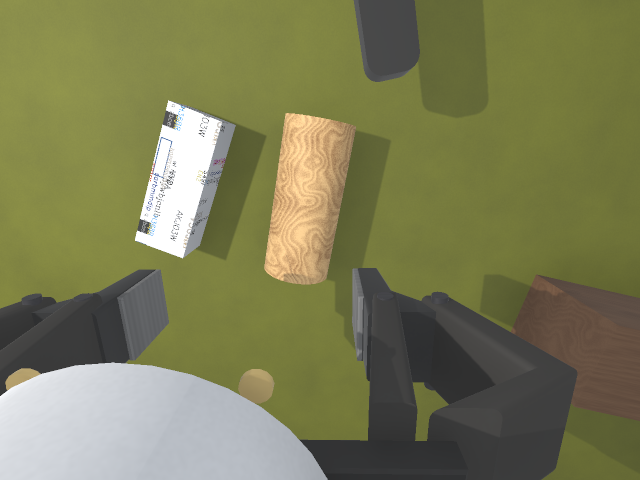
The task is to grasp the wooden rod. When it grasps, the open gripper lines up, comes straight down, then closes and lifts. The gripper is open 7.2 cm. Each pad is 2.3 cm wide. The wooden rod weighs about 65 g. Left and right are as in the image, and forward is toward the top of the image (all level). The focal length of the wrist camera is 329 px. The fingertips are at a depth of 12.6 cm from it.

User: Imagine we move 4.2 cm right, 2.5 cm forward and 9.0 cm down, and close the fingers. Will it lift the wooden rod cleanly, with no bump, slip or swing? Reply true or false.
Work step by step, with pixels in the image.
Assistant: Open fingertips: (296, 197) and (412, 195)
Their height above the table: 0.7 cm
Way in: a finger hits the wooden rod at (290, 225).
Answer: false
